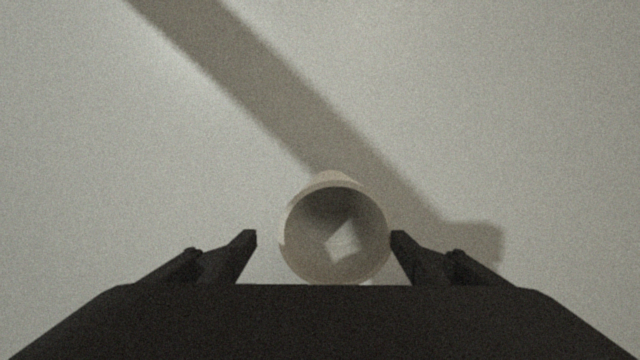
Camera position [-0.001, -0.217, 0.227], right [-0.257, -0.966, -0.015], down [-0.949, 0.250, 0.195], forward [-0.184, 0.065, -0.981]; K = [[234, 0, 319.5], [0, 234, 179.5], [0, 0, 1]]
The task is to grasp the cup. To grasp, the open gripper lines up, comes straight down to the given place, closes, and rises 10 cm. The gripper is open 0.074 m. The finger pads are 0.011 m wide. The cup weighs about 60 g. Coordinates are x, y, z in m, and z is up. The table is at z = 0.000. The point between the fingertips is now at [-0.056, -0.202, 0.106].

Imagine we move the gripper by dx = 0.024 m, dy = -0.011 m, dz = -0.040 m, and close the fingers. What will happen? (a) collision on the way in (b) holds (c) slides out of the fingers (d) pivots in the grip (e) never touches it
c
